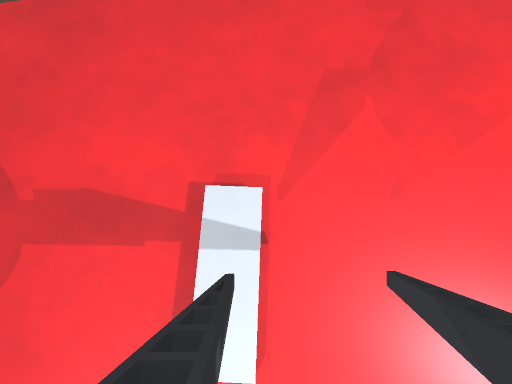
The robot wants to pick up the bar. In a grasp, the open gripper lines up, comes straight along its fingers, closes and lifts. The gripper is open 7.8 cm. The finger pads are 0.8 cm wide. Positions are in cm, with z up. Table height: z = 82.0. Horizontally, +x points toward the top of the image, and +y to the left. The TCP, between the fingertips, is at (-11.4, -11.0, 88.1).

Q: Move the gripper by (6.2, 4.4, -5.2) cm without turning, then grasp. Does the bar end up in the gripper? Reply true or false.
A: true

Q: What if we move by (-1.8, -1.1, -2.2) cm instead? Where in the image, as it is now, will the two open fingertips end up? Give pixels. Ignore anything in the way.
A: (256, 312) and (393, 310)

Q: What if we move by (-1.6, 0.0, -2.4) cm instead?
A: (237, 308) and (371, 306)

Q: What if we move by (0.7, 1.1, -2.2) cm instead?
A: (220, 267) and (350, 265)

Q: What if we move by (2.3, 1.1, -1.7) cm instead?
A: (219, 239) and (348, 237)
